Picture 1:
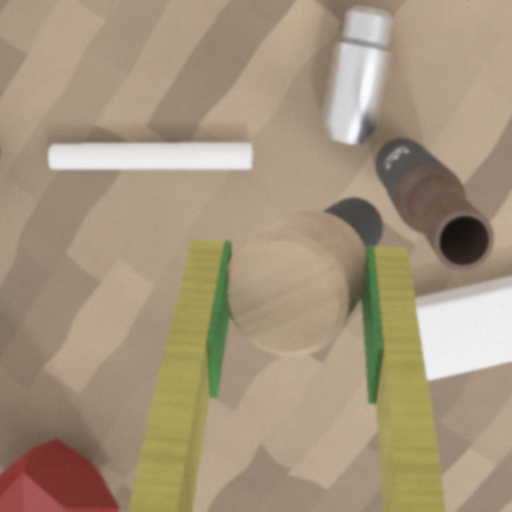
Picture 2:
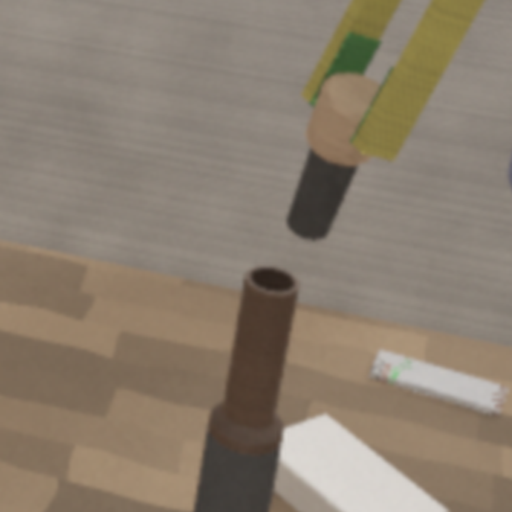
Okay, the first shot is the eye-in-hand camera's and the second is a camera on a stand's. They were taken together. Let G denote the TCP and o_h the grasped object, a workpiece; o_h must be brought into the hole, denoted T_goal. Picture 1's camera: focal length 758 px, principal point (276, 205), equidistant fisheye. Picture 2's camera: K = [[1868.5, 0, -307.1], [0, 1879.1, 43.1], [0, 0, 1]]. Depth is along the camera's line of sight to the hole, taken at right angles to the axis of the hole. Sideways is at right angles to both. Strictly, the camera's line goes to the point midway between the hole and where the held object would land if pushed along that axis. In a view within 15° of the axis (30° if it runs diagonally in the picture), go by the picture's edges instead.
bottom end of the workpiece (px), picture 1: (354, 226)
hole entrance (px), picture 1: (464, 240)
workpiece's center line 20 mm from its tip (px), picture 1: (327, 252)
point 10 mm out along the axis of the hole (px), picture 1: (473, 252)
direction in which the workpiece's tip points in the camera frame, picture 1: [0.30, -0.17, 0.94]
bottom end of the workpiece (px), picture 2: (307, 224)
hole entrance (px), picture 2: (272, 279)
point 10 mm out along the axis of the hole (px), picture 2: (277, 247)
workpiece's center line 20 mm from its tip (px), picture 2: (330, 166)
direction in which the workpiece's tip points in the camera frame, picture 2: [-0.05, 0.75, 0.66]
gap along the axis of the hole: 35.4 mm
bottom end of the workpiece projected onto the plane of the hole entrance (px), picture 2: (285, 344)
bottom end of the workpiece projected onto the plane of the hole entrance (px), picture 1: (344, 189)

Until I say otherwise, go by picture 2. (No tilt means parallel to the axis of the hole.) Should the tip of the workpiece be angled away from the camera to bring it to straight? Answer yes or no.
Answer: no

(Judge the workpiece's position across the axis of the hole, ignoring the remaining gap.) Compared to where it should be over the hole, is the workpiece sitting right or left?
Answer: right

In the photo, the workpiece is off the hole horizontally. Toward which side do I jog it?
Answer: The left side

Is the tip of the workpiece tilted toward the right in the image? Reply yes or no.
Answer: no

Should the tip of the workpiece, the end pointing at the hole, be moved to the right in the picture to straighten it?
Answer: Yes

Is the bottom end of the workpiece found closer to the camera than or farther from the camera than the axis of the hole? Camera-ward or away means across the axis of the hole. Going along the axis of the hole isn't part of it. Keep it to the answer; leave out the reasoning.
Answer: closer

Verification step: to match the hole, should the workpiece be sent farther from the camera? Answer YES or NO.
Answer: YES

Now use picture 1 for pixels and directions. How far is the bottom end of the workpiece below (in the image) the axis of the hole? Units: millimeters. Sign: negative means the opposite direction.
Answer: -11.5

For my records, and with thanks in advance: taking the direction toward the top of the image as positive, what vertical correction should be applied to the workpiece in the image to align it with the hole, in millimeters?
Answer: -11.5 mm
